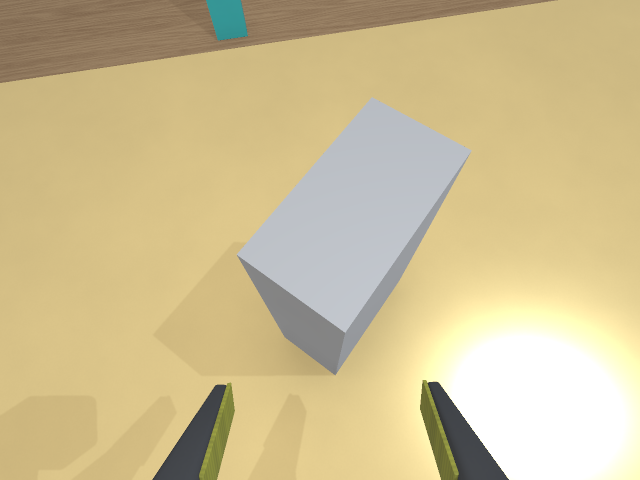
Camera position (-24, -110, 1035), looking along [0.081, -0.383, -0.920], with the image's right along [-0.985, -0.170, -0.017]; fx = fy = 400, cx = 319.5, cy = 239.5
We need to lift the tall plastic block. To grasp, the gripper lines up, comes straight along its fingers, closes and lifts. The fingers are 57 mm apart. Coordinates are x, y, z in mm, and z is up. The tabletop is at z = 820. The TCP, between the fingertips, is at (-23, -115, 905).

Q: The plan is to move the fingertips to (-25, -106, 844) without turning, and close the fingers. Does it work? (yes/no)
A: no

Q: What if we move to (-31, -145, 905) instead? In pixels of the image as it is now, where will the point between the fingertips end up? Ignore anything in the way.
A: (365, 301)

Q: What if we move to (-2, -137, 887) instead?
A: (281, 323)

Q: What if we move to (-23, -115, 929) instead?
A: (327, 390)

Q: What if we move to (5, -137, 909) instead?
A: (251, 303)

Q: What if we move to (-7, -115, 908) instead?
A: (273, 385)

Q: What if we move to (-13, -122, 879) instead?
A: (303, 371)

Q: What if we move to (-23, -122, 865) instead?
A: (330, 378)
